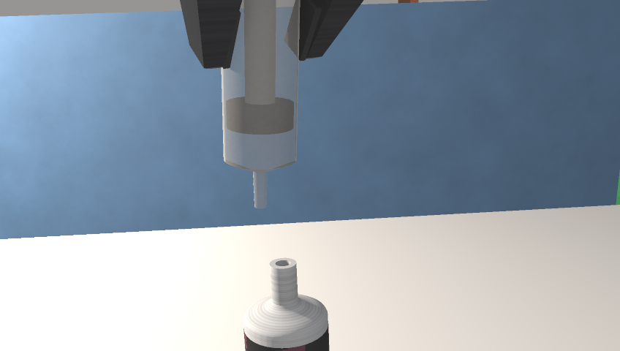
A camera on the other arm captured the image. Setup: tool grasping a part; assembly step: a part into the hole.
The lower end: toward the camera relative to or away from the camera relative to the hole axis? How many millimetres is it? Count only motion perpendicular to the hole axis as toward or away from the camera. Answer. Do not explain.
toward, 4.3 mm
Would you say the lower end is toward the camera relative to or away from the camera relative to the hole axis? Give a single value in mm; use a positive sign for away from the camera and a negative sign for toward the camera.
-4.3
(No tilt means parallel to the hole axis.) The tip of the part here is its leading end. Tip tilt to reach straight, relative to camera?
6° toward the camera.
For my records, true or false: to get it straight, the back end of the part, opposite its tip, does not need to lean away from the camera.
False
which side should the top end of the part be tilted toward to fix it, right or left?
left
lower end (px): (260, 206)
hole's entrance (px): (282, 263)
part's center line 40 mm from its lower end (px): (260, 44)
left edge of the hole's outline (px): (275, 263)
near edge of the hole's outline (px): (283, 266)
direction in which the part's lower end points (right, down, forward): [-0.03, 0.95, 0.32]
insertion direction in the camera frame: [0.04, 0.97, 0.24]
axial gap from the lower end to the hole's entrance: 17.7 mm
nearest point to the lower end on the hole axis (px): (279, 200)
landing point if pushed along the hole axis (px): (264, 270)
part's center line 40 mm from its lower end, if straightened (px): (250, 44)
